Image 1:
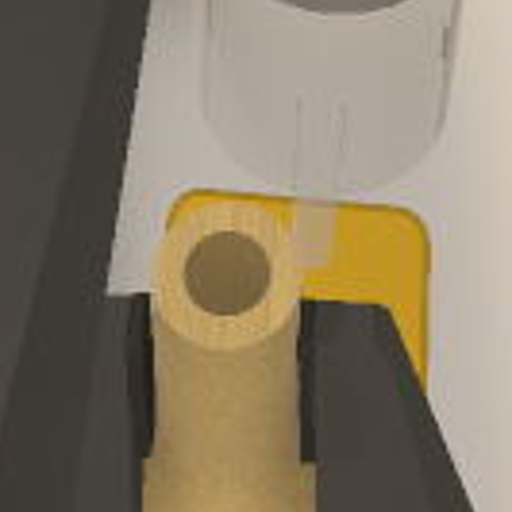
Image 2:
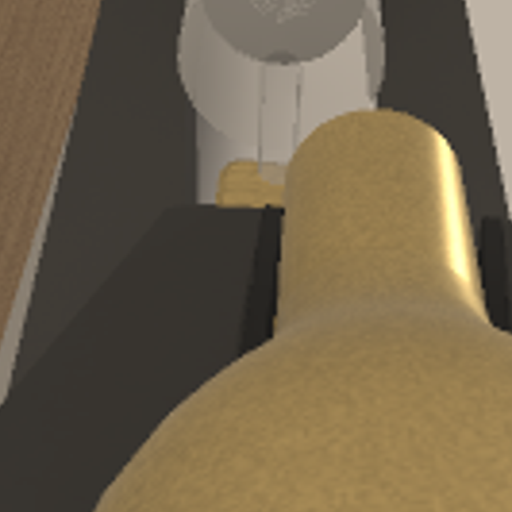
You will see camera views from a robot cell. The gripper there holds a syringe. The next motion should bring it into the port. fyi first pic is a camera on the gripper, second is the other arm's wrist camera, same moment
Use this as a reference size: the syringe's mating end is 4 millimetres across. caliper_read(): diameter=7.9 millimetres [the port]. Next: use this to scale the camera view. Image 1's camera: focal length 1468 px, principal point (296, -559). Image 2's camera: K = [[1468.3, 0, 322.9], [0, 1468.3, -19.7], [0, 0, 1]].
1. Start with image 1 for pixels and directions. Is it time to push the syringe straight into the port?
No. Shift the syringe 7 mm to the left and 3 mm further from the camera. Then push it straight in.
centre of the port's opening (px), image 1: (227, 272)
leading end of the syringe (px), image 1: (311, 251)
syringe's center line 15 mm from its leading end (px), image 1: (319, 136)
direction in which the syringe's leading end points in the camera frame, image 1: [-0.04, 0.88, 0.48]
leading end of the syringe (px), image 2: (277, 167)
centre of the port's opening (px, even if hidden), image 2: (373, 189)
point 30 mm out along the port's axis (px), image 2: (363, 36)
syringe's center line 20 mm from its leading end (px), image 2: (281, 65)
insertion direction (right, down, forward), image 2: [0.00, 0.35, -0.94]
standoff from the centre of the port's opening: 8 mm
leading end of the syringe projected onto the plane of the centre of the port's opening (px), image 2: (274, 216)
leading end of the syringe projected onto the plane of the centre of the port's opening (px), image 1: (308, 305)

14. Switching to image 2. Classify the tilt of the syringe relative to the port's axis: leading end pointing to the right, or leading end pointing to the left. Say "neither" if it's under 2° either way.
neither
